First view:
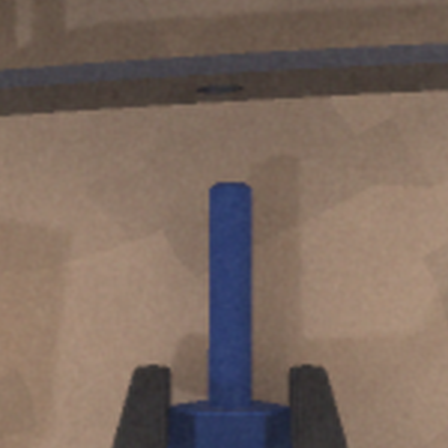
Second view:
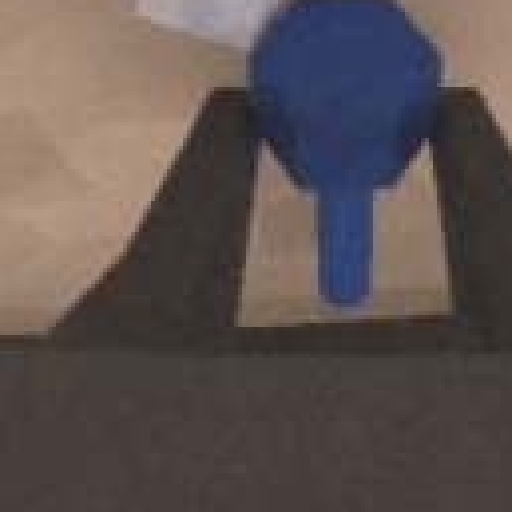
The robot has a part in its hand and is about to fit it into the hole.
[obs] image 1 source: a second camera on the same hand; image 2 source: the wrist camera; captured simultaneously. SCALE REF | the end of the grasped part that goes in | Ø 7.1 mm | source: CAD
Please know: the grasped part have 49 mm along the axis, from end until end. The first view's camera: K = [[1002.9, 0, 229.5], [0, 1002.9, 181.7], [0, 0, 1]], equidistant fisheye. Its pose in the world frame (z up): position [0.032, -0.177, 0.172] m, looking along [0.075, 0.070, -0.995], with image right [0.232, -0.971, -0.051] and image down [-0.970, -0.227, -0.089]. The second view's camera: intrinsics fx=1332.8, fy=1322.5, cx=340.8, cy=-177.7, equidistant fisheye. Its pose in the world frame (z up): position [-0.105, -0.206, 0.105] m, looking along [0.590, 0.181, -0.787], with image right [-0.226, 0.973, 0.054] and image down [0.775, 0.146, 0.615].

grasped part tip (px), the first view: (231, 183)
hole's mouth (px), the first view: (219, 89)
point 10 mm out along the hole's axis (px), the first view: (222, 153)
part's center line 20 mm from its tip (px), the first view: (230, 307)
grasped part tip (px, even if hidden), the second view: (344, 288)
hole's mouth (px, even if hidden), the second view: (358, 391)
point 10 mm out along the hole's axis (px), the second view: (354, 358)
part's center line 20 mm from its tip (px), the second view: (344, 206)
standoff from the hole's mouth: 0.0140 m
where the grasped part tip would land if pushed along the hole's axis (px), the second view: (349, 338)
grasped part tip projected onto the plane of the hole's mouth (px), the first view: (227, 98)
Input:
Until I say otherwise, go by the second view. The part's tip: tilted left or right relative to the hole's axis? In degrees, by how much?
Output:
3° left
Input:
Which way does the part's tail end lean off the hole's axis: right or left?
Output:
right
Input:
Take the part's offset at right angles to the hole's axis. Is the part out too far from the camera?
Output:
Yes
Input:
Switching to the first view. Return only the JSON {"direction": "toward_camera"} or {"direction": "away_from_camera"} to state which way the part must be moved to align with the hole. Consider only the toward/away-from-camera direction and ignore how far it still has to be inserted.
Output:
{"direction": "toward_camera"}
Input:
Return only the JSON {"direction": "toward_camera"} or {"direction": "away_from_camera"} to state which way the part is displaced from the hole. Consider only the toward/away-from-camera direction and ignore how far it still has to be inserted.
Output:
{"direction": "away_from_camera"}
